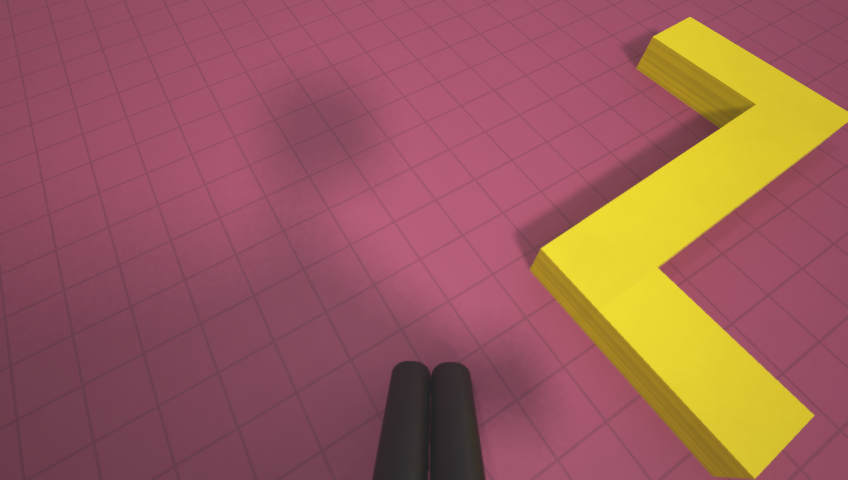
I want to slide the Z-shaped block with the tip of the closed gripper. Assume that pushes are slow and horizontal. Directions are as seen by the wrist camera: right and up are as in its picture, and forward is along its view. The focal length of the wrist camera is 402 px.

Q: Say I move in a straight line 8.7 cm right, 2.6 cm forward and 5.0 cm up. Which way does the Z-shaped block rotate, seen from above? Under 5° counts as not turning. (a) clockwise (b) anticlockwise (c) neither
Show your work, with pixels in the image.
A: The push goes from (430, 372) to (658, 217).
In the image, it goes mostly right.
The center of mass is at (698, 190).
The push's line passes through the center of mass.
Pushing right, through the center of mass, slides it with almost no turn.
Answer: c
